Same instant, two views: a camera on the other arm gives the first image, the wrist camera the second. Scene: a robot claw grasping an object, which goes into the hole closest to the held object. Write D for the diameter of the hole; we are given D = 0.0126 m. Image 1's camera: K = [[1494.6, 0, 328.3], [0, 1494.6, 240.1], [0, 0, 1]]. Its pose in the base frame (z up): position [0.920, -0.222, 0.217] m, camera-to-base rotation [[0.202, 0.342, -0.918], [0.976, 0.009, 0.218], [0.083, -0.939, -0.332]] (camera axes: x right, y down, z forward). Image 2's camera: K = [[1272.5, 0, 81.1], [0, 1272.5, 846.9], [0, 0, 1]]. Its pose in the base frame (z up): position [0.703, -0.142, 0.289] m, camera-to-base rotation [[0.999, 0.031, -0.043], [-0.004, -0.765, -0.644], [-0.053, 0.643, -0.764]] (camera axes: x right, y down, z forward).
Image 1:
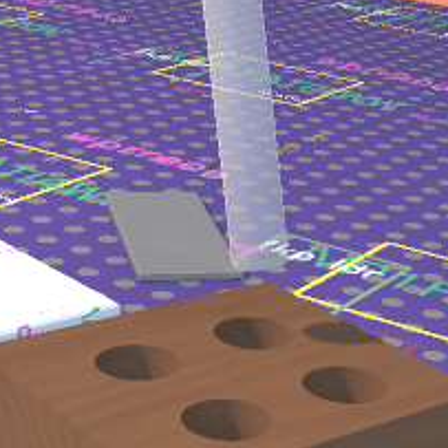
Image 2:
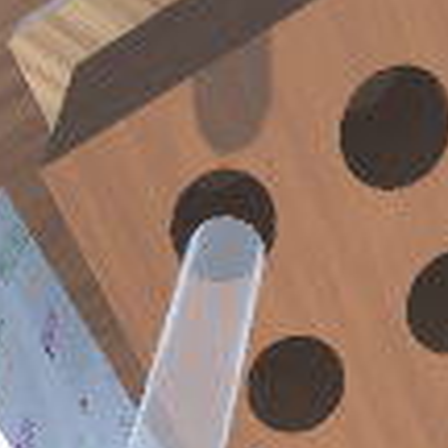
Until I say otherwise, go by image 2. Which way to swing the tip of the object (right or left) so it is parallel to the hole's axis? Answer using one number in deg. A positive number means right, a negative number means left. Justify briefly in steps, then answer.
Tip at (226, 252)
30 mm back along its center line: (191, 388)
If it were straight, that would be at (237, 343)
The difference has a component of 42.3 px left
At about 10.54 px/mm, that's 42.3 / 10.54 = 4.0 mm
Its back end leans asin(4.0 / 30) = 8° that way, so its tip points right
=> -8

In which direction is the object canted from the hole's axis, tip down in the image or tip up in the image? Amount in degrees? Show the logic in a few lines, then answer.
Tip at (226, 252)
30 mm back along its center line: (191, 388)
If it were straight, that would be at (237, 343)
The difference has a component of 48.3 px down in the image
At about 10.62 px/mm, that's 48.3 / 10.62 = 4.5 mm
Its back end leans asin(4.5 / 30) = 9° that way, so its tip points up in the image
=> 9° up
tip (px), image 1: (260, 264)
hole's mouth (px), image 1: (254, 333)
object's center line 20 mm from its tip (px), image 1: (246, 134)
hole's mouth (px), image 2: (223, 226)
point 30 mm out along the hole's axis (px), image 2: (232, 307)
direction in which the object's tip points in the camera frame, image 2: [0.19, -0.74, 0.64]
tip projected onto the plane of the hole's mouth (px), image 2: (223, 224)
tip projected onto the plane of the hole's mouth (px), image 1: (255, 333)

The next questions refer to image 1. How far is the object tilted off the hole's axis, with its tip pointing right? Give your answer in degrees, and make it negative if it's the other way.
10

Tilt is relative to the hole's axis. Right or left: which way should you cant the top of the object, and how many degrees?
Right, 10 degrees
